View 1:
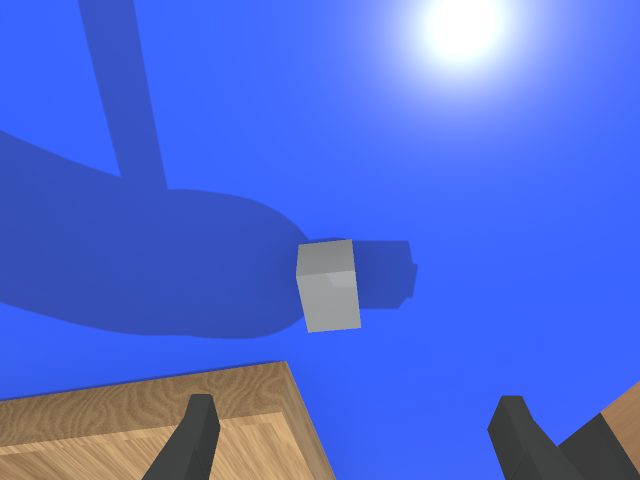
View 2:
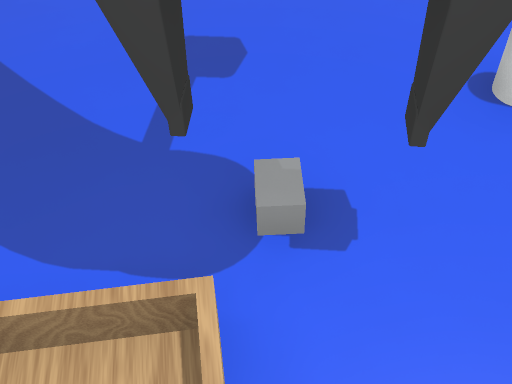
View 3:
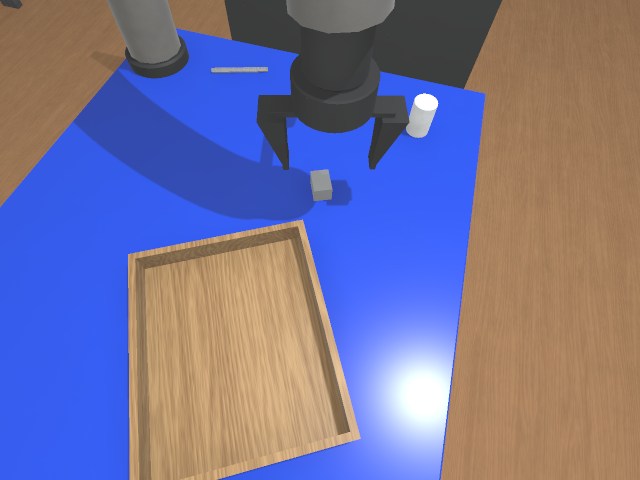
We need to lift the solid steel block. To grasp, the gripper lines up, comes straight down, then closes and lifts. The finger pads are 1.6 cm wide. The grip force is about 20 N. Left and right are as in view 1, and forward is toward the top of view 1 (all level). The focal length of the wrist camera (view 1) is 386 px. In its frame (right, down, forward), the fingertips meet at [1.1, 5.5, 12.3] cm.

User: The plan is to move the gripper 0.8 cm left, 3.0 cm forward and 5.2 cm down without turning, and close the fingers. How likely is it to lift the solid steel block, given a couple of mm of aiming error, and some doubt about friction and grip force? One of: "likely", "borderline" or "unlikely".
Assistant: borderline

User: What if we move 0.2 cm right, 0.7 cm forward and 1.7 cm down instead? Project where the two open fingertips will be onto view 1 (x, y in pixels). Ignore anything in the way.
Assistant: [229, 353] and [484, 354]

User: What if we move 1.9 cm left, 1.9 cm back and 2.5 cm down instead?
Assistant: [191, 378] and [411, 379]

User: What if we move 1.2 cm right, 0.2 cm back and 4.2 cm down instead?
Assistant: [270, 321] and [484, 321]

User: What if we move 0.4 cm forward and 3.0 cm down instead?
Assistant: [234, 332] and [468, 333]
